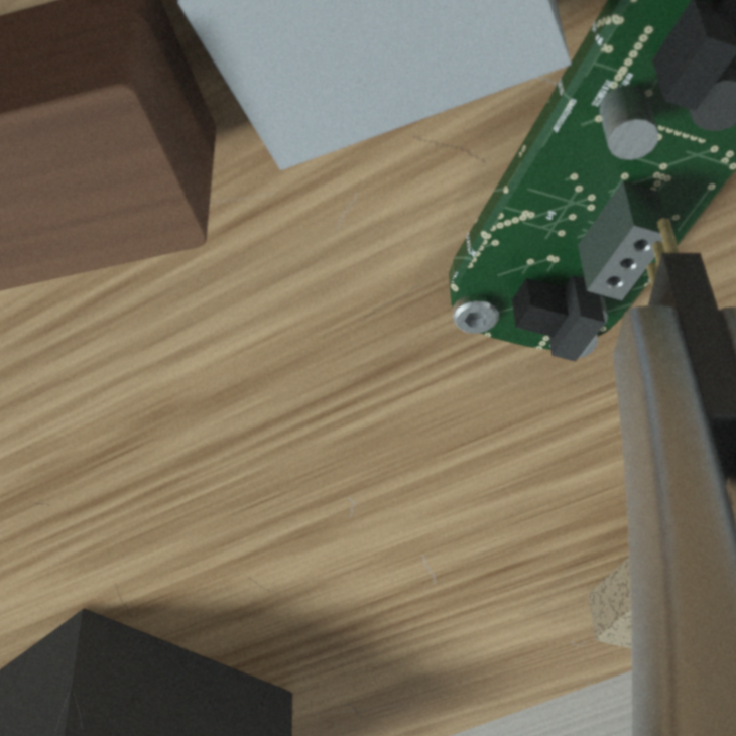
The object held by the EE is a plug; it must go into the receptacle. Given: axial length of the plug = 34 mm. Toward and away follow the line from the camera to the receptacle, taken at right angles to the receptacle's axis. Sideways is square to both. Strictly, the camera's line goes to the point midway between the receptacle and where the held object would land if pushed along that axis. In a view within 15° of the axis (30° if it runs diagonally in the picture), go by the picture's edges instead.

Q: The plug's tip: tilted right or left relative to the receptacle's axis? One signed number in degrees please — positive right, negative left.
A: -1
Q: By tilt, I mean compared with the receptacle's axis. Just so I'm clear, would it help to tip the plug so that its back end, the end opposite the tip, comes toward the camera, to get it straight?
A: No
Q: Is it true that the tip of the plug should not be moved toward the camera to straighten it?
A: No
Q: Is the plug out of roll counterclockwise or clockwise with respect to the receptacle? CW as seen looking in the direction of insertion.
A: Counterclockwise
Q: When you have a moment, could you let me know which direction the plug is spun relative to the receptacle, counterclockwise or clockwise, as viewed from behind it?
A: Counterclockwise
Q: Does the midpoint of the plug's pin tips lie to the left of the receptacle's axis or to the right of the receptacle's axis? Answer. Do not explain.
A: Right
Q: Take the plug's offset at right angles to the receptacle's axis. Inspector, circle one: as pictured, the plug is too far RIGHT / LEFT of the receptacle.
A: Right
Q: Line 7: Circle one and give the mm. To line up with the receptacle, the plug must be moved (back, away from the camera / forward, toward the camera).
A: Back, away from the camera, 8.2 mm
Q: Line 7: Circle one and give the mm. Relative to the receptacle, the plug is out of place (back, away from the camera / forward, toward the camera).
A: Forward, toward the camera, 8.2 mm
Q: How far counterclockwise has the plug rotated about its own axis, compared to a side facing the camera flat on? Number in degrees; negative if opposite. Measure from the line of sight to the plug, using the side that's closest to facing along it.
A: -23
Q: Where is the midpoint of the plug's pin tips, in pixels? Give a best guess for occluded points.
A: (657, 245)
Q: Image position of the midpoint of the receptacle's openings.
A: (627, 264)
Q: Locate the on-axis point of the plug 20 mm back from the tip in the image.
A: (690, 358)
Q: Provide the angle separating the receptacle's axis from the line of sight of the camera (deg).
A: 45
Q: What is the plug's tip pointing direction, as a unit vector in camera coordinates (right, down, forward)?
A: [0.00, -0.72, 0.70]
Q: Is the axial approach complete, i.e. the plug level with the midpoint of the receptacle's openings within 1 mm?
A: No
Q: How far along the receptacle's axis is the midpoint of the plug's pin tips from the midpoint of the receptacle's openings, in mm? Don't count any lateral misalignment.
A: 6.3 mm
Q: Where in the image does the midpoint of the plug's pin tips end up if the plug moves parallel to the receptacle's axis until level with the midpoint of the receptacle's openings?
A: (649, 211)
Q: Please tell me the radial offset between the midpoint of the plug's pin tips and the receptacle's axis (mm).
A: 9.2
